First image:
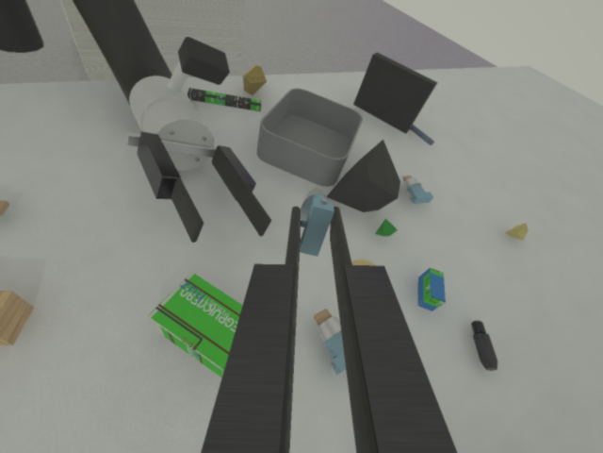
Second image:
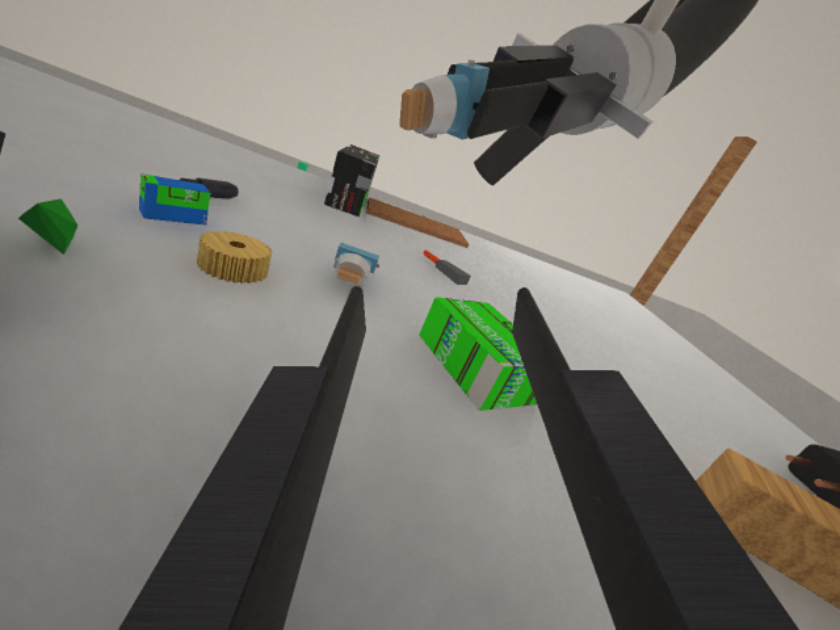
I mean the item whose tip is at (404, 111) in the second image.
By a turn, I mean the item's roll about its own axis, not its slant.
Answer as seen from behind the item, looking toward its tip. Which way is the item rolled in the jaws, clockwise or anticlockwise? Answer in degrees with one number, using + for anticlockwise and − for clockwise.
-15
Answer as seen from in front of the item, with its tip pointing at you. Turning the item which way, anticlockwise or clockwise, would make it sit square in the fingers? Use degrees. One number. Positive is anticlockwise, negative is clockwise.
-15
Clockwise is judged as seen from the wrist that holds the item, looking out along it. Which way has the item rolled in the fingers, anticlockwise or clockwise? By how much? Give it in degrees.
Clockwise, 15°
